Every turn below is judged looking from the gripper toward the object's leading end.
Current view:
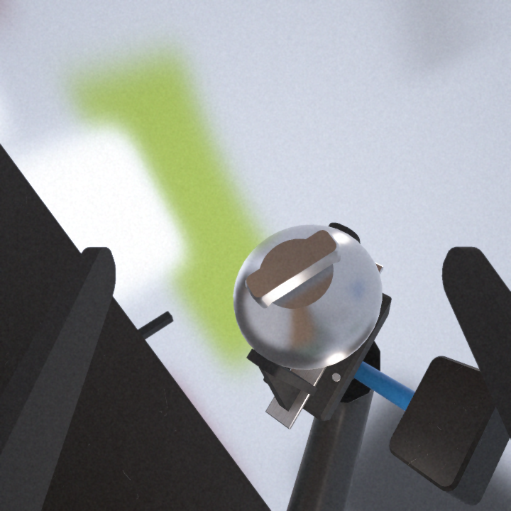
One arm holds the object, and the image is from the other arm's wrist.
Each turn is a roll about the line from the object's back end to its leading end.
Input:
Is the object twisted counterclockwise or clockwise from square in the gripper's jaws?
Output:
Counterclockwise
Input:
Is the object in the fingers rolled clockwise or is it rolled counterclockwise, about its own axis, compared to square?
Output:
Counterclockwise
